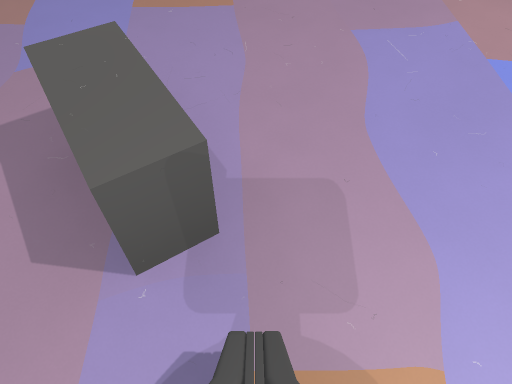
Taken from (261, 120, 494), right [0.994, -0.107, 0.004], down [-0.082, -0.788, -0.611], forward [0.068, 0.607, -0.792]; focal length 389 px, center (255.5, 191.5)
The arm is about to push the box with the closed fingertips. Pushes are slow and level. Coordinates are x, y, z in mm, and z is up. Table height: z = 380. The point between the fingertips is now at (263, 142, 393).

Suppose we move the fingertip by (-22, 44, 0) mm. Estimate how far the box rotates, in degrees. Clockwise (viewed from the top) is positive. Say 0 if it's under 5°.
0
